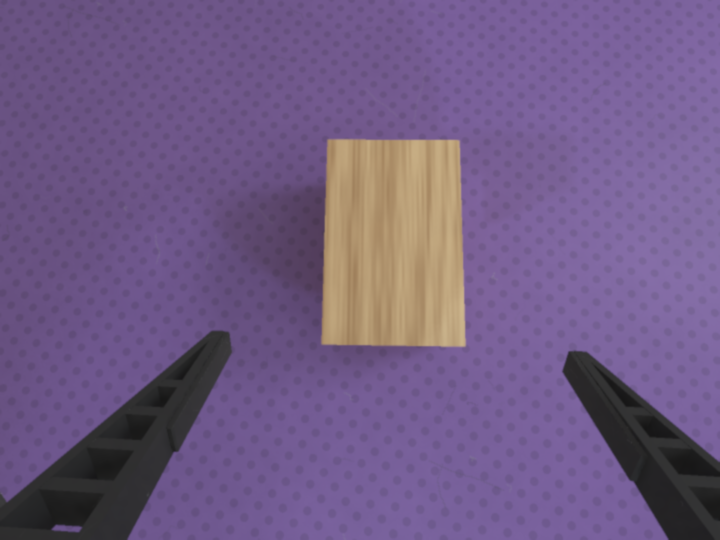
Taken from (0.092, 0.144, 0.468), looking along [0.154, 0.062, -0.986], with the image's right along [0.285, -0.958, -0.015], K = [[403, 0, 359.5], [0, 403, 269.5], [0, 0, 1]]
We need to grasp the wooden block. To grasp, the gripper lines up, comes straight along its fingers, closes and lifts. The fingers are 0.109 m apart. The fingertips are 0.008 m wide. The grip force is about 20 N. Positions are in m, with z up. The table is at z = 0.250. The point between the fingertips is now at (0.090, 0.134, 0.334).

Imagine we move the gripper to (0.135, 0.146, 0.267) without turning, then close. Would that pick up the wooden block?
Yes.

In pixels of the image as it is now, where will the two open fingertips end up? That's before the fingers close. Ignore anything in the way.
(280, 248) and (495, 259)
